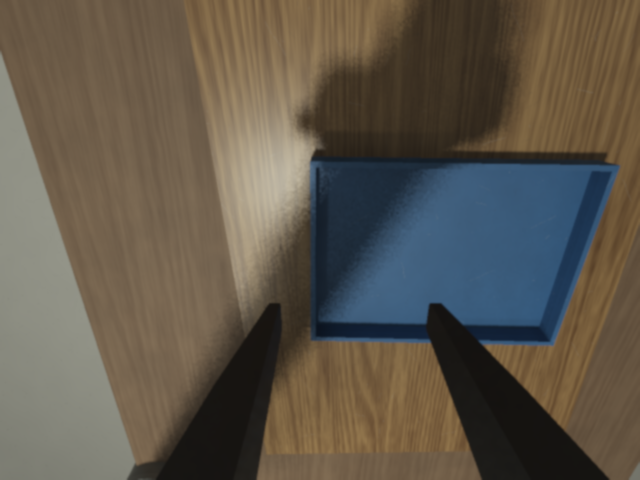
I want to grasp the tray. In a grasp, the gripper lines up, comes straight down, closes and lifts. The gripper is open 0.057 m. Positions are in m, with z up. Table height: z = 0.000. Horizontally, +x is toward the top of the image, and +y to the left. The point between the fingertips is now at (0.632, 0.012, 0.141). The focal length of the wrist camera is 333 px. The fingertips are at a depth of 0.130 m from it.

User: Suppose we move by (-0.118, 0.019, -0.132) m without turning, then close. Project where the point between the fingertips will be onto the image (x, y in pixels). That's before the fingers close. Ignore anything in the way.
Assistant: (316, 333)

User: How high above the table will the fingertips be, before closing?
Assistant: 0.008 m

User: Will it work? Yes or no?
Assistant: No

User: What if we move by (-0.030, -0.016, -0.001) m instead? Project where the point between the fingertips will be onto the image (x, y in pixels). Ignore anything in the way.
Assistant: (388, 371)

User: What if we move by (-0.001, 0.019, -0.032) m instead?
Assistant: (308, 275)

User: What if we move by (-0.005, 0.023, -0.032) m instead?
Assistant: (301, 282)

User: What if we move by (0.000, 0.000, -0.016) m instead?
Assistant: (351, 292)
